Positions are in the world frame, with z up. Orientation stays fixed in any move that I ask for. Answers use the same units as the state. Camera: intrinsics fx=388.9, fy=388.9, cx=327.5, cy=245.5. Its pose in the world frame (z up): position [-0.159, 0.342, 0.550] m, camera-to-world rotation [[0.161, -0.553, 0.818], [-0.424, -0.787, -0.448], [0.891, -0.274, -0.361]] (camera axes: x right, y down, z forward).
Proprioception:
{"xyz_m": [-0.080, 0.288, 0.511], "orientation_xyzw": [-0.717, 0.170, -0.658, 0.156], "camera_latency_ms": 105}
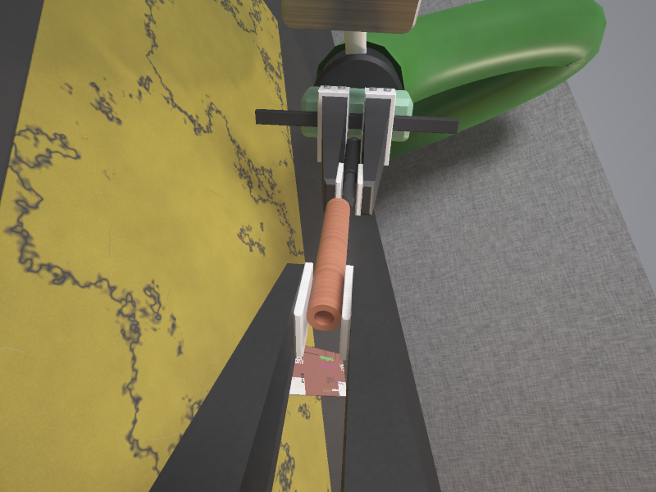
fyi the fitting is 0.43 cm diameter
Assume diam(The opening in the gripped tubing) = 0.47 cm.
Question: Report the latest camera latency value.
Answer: 105 ms
